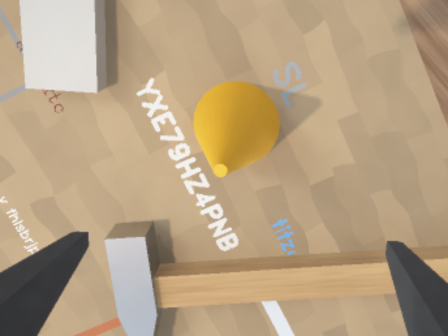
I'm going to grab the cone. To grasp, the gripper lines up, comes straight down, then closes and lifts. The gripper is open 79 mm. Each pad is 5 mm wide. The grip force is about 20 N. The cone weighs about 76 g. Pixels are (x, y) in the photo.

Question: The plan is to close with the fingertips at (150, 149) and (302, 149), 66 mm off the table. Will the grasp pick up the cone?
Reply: Yes
